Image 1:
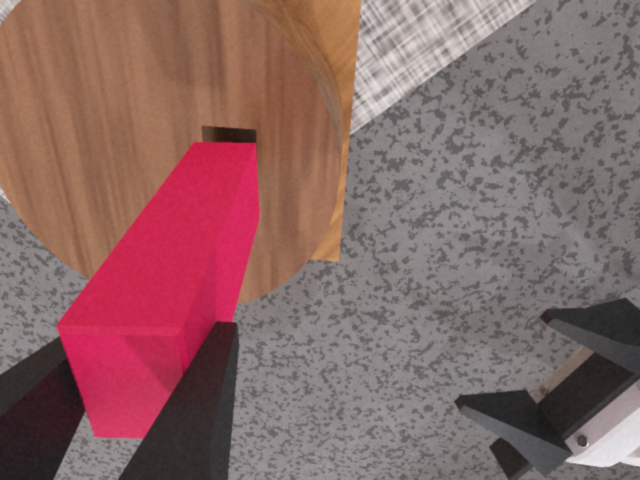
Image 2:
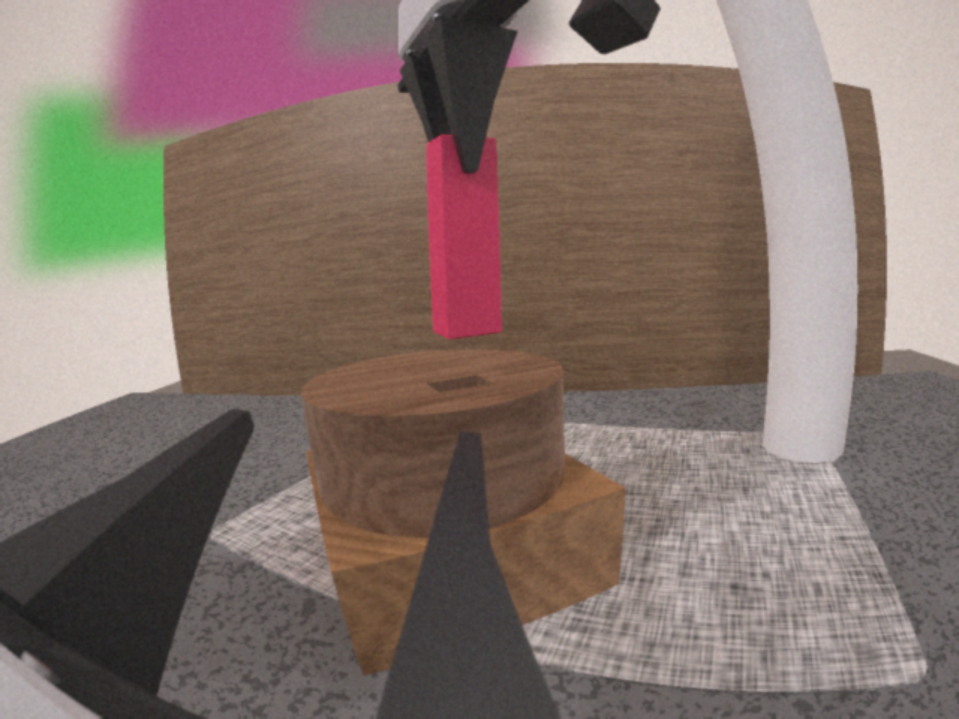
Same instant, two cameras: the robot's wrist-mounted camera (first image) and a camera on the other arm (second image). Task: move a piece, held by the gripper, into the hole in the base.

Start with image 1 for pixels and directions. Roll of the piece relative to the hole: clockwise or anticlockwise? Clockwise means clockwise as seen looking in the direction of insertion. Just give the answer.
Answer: Anticlockwise

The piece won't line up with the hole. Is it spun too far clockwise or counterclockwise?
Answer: It's spun 2° too far counterclockwise.

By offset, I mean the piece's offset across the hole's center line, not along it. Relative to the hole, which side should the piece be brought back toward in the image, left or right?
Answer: Left

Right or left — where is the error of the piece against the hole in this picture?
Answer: Right

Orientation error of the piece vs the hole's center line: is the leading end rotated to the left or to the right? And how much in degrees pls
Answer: Left, 4°

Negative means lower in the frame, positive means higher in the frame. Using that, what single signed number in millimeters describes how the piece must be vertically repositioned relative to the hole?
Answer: -3.1 mm

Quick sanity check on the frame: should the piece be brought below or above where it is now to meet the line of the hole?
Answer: Below
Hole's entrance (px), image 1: (230, 162)
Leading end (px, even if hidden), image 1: (228, 180)
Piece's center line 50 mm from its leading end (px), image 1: (185, 276)
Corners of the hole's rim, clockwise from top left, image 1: (201, 125), (256, 129), (257, 197), (206, 192)
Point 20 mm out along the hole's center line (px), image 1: (214, 186)
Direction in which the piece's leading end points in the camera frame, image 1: [0.01, -0.50, 0.86]
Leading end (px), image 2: (467, 333)
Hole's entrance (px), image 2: (459, 383)
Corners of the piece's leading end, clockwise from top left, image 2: (435, 333), (482, 327), (499, 333), (449, 339)
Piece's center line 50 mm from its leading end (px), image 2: (462, 212)
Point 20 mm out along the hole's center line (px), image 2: (455, 337)
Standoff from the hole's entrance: 22.1 mm
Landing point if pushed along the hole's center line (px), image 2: (470, 384)
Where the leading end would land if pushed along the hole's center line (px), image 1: (244, 154)

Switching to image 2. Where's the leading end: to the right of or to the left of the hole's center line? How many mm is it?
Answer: Right, 4.9 mm

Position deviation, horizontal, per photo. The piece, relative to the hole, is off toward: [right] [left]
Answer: Right
